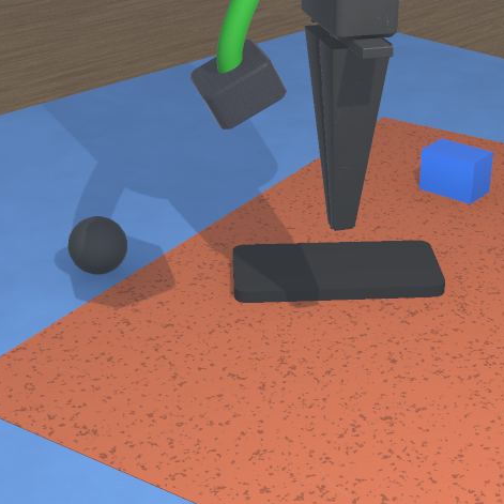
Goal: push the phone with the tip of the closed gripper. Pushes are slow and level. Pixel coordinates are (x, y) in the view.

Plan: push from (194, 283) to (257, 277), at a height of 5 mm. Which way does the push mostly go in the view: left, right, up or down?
right

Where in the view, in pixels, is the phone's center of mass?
(336, 270)

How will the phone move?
It slides along with almost no turn.
